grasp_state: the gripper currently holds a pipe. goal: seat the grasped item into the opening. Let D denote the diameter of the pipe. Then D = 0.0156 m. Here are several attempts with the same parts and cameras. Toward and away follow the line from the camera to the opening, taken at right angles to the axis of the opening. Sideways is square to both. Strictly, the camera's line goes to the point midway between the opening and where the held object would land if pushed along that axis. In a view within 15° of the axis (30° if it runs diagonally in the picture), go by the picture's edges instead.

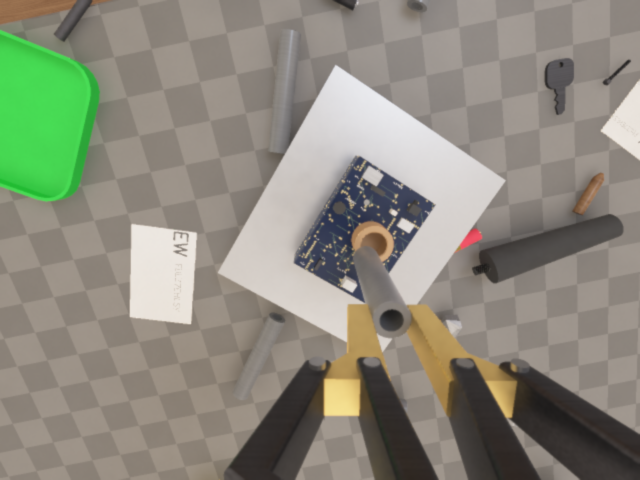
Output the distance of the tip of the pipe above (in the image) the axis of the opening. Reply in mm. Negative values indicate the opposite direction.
-8
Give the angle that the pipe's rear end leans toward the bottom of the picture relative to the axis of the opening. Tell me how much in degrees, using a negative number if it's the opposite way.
-1
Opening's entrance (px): (374, 245)
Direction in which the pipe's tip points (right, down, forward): [0.01, -0.23, 0.97]

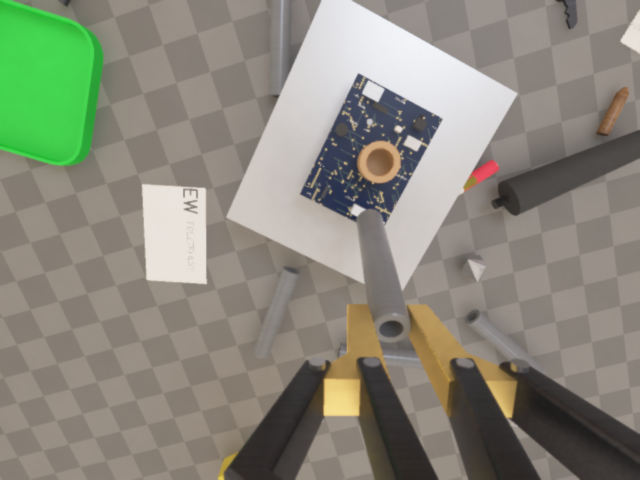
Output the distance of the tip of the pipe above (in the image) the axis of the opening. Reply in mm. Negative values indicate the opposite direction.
-34
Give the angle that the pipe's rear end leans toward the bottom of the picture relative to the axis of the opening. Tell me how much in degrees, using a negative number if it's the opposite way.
20
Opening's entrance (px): (380, 162)
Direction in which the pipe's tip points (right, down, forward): [0.02, -0.53, 0.85]

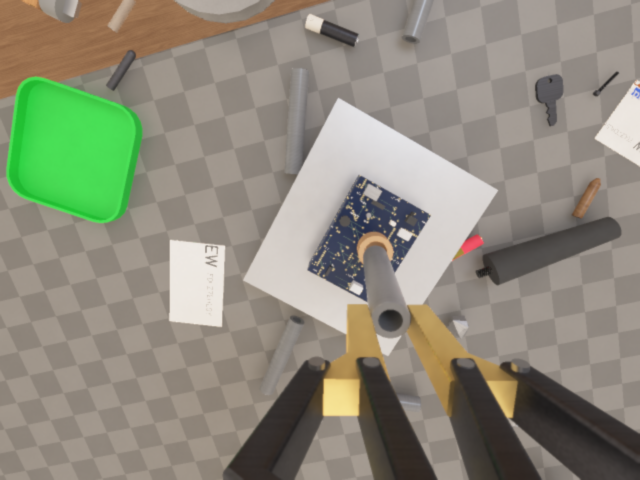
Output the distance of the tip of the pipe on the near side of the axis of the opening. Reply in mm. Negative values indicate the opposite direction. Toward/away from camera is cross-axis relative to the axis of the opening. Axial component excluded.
6
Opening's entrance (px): (375, 252)
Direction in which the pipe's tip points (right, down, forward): [0.09, -0.23, 0.97]

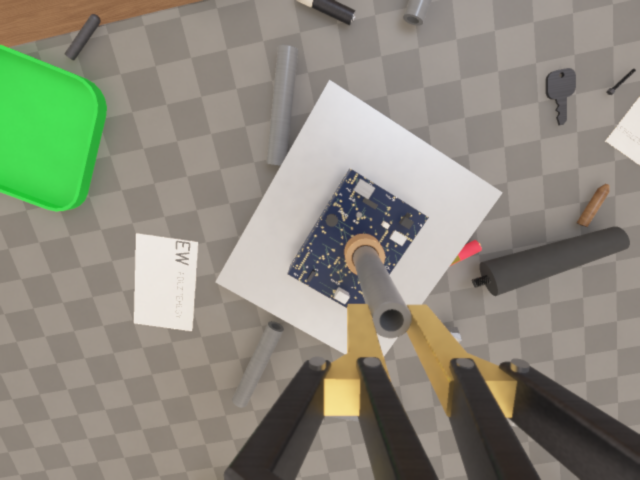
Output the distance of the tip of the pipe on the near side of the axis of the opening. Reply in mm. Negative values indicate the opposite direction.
0
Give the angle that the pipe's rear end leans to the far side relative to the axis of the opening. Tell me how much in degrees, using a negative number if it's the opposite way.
0
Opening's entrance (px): (365, 257)
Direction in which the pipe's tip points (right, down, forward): [0.01, -0.23, 0.97]

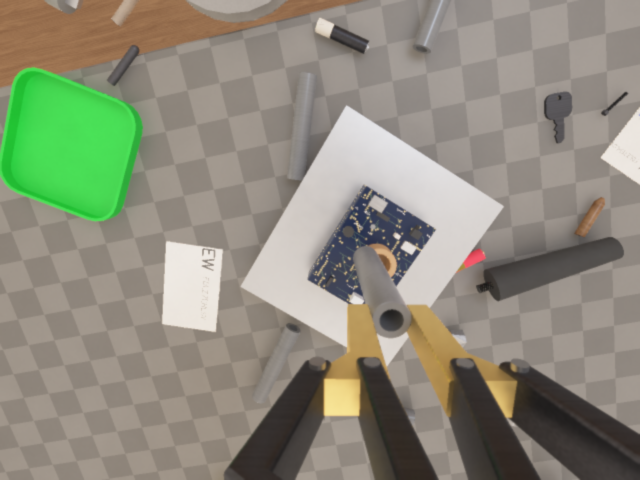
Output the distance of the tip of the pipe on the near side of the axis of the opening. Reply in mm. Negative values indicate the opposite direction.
16
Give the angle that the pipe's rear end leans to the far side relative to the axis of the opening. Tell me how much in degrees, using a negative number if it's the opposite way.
1
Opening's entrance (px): (378, 265)
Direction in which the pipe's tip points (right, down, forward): [0.01, -0.23, 0.97]

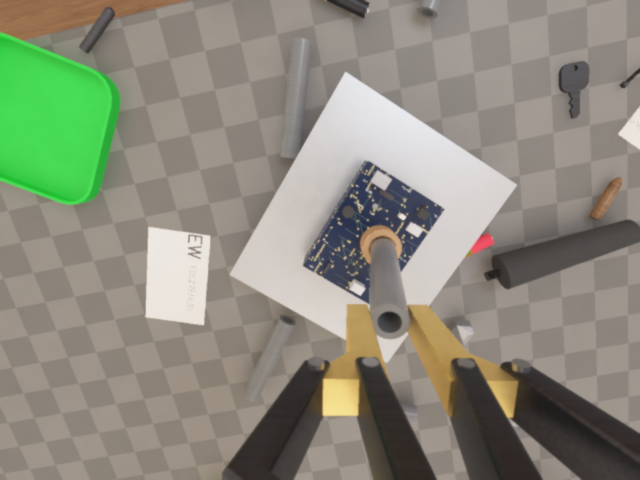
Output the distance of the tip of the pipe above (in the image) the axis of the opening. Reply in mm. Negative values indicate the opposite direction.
0
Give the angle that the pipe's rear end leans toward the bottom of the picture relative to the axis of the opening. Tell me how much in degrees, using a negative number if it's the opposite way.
4
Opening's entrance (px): (382, 248)
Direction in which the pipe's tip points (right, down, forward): [0.15, -0.29, 0.95]

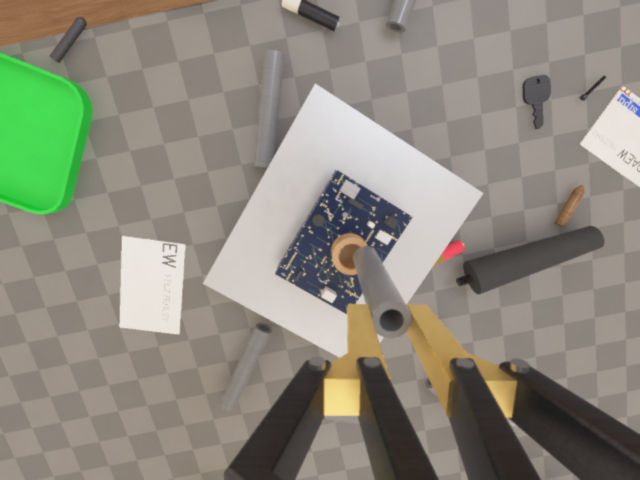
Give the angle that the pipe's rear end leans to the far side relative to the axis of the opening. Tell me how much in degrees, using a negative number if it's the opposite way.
0
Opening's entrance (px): (351, 256)
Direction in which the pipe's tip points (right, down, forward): [0.01, -0.23, 0.97]

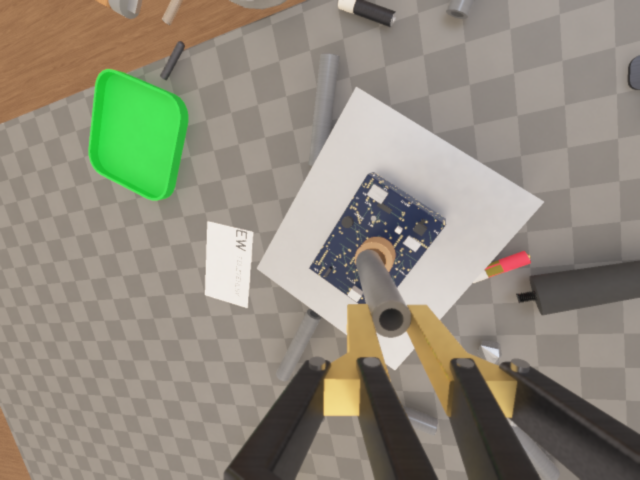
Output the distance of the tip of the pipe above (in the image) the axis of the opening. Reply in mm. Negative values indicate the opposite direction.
2
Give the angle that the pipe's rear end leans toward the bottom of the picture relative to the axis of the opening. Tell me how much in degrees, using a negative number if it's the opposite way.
-4
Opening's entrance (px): (373, 260)
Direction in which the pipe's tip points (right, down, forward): [0.03, -0.20, 0.98]
